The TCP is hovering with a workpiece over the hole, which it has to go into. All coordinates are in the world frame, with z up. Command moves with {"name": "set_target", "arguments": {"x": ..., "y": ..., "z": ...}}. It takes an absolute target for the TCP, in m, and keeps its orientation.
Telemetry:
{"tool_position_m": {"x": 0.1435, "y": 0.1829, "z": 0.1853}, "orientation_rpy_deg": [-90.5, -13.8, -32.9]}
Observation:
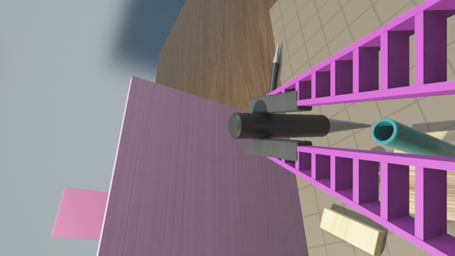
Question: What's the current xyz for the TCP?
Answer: {"x": 0.1435, "y": 0.1829, "z": 0.1853}
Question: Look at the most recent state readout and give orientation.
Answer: [-90.5, -13.8, -32.9]
